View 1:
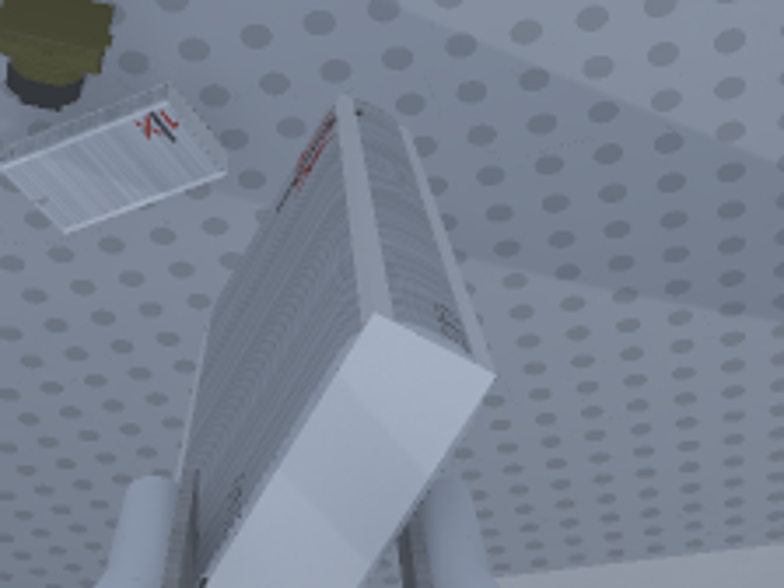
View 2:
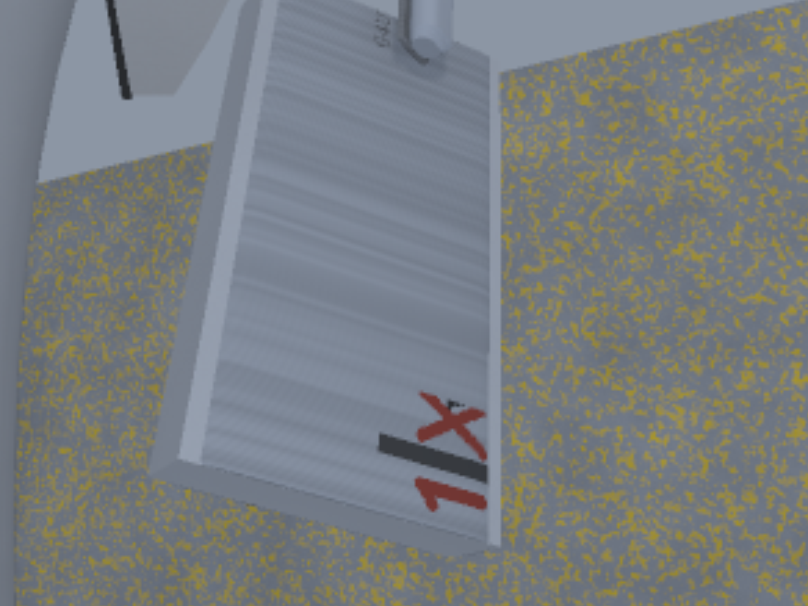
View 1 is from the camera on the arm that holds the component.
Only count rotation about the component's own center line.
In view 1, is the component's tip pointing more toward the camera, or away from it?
Away

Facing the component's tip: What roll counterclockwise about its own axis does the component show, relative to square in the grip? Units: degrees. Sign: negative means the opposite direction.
29

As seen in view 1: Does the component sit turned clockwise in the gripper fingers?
Yes

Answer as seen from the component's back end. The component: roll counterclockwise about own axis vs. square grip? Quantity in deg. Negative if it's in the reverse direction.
-29

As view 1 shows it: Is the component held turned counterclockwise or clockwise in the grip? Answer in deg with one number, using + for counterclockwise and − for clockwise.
-29
